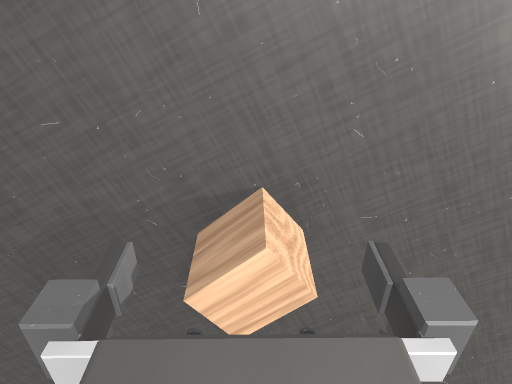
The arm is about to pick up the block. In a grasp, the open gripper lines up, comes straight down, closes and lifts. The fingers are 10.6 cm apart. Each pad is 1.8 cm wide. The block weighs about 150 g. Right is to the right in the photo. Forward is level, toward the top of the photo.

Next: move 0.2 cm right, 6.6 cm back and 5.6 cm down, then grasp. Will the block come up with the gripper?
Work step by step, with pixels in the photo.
Open fingertips: (179, 273) and (329, 273)
Their height above the table: 4.2 cm
Way in: clear.
The fingers overlap it by 2.7 cm from their tips.
Width at the pads: 8.4 cm
Once gripped, the pads press on it head-on.
Weight: about 150 g
Center of mass: (250, 261), 0.5 cm horizontally from the middle of where it's gripped
The pads can hold that.
Answer: Yes

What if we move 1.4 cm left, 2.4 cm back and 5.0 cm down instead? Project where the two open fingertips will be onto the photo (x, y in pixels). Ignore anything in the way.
(144, 231) and (313, 230)

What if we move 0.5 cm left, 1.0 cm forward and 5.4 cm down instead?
(152, 180) and (332, 180)

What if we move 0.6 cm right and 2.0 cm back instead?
(155, 286) and (369, 285)

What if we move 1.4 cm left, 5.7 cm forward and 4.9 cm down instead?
(115, 103) and (326, 104)
